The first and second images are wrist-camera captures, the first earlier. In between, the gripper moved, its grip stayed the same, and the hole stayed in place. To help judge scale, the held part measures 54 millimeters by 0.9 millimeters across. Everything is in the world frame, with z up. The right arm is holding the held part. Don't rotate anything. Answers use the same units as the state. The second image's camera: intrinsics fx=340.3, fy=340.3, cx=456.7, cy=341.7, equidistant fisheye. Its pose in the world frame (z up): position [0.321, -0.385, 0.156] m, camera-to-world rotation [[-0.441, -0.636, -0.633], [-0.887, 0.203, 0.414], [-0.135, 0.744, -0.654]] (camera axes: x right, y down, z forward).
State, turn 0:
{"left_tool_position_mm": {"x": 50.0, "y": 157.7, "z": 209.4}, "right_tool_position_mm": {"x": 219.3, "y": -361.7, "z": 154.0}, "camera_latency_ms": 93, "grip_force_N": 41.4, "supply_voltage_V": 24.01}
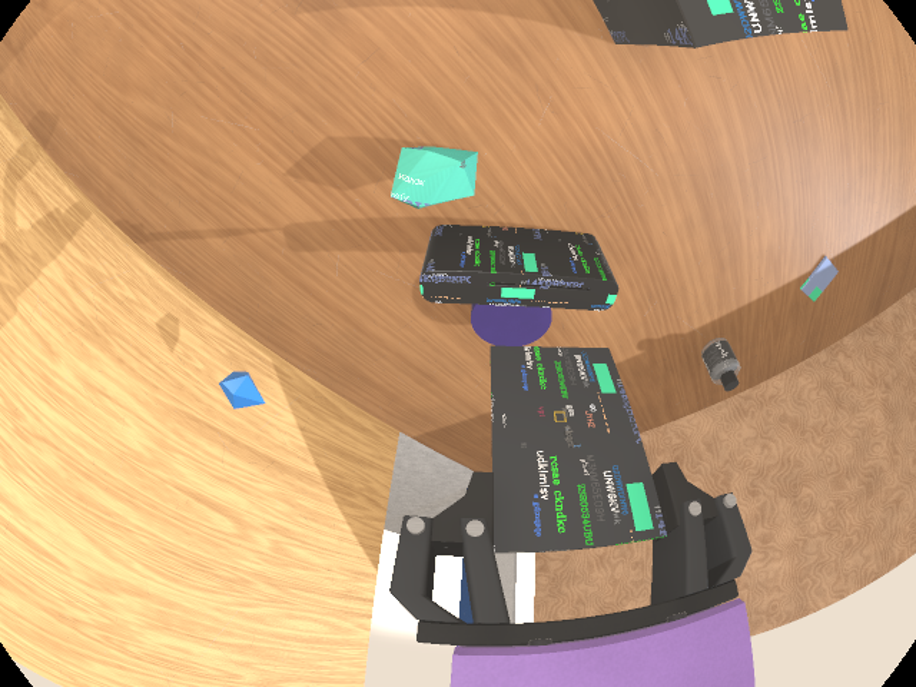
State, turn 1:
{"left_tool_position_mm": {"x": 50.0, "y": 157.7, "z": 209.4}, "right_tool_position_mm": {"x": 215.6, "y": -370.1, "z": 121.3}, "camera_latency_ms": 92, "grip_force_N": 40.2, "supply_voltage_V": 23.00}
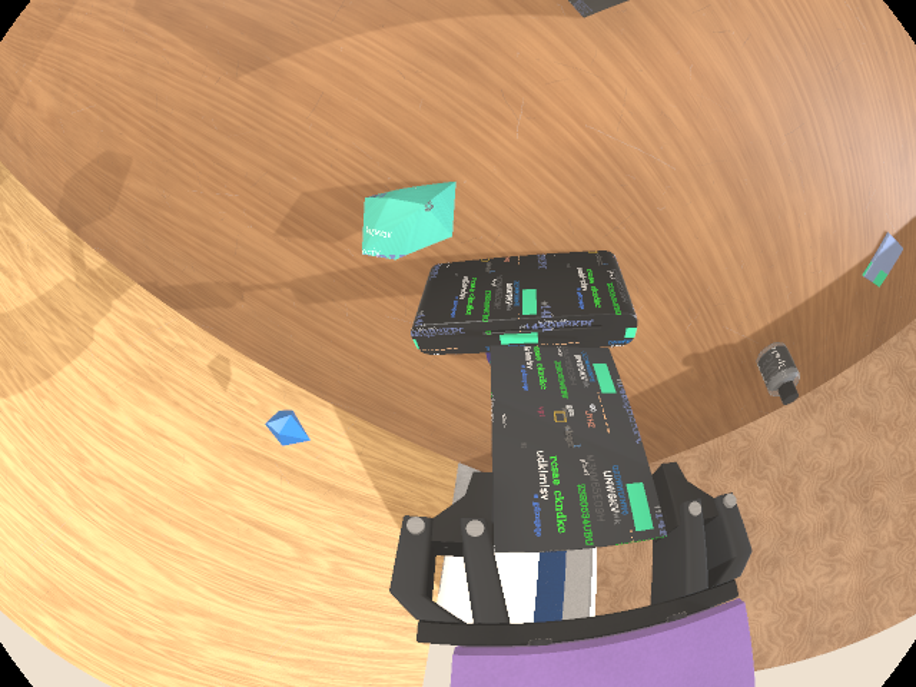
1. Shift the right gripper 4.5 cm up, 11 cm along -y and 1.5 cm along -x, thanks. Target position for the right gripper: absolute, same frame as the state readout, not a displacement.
{"x": 200.6, "y": -480.1, "z": 166.3}
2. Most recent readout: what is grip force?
40.2 N
